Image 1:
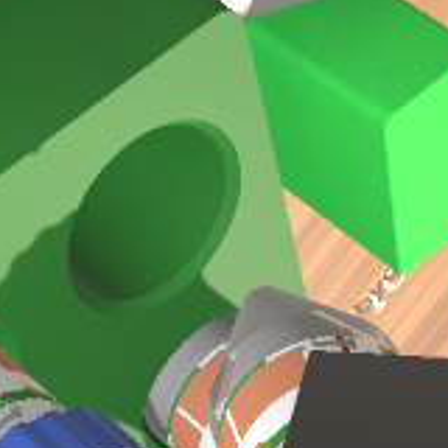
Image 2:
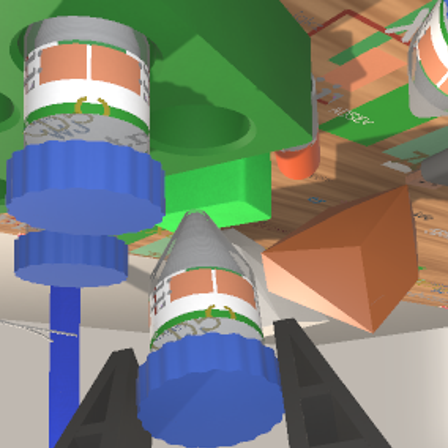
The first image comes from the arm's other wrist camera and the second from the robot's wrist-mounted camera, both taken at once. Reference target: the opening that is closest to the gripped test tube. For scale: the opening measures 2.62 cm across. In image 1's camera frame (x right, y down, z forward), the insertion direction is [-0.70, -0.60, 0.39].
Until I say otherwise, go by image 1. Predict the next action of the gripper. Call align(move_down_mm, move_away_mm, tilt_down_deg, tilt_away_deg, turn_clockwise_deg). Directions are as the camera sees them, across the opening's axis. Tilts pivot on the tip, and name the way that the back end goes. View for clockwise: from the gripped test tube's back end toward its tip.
align(0.1, -0.3, -14, 27, 0)
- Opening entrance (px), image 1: [157, 221]
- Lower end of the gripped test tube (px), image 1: [264, 306]
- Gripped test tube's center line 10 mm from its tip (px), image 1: [284, 348]
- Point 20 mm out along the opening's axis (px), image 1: [258, 302]
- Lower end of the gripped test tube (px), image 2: [195, 218]
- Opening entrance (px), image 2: [195, 132]
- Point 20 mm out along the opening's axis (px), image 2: [196, 214]
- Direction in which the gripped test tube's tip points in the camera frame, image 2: [-0.08, -0.83, 0.56]
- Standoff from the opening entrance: 20.8 mm
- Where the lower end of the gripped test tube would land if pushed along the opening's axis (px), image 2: [195, 133]
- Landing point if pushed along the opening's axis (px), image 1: [158, 221]

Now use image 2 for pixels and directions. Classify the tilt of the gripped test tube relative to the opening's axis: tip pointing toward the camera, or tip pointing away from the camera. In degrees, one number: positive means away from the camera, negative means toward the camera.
+29.8

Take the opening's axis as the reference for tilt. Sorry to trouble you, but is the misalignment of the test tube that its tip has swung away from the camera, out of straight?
Yes
